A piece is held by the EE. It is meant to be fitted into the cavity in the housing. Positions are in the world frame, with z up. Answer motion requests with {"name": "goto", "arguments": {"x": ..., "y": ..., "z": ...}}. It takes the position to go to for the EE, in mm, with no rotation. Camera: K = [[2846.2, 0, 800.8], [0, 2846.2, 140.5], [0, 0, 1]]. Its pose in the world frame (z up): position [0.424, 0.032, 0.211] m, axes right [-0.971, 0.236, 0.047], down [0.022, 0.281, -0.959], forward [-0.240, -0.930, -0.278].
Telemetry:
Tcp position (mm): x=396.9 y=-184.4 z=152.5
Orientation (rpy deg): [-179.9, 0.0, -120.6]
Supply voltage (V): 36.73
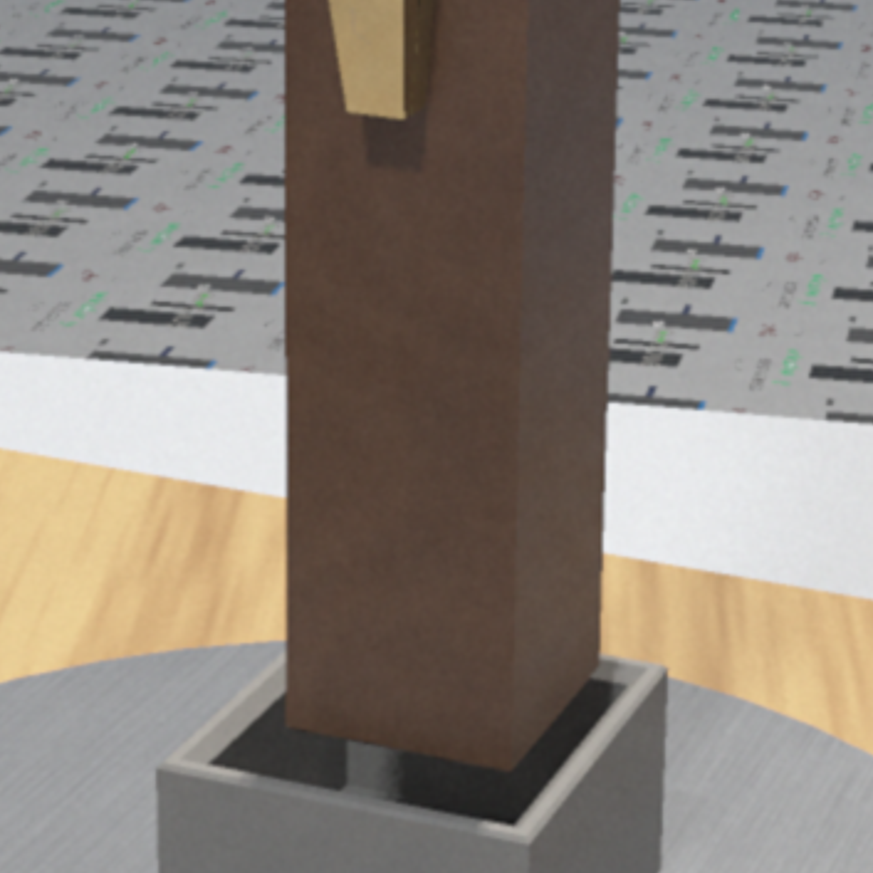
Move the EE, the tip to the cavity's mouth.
{"name": "goto", "arguments": {"x": 398.7, "y": -185.5, "z": 151.0}}

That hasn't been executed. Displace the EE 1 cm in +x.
{"name": "goto", "arguments": {"x": 406.9, "y": -184.4, "z": 152.5}}
